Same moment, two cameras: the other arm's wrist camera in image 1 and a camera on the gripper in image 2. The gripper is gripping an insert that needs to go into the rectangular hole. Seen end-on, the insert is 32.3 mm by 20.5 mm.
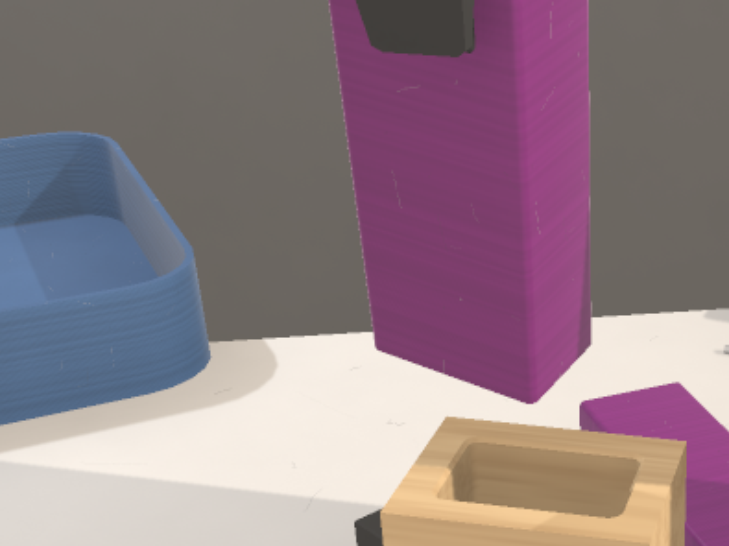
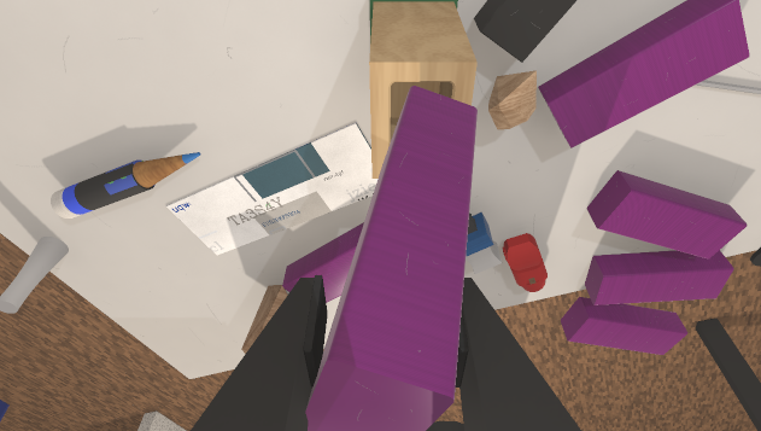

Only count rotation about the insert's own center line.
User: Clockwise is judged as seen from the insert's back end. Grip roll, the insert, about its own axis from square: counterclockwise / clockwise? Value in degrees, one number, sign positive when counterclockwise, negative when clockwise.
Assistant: -16
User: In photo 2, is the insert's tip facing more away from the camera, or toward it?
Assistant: away
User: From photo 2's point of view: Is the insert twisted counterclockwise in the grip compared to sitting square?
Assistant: no
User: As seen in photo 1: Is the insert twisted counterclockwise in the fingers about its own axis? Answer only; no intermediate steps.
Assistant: no
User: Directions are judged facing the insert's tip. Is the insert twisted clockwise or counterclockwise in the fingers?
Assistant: counterclockwise
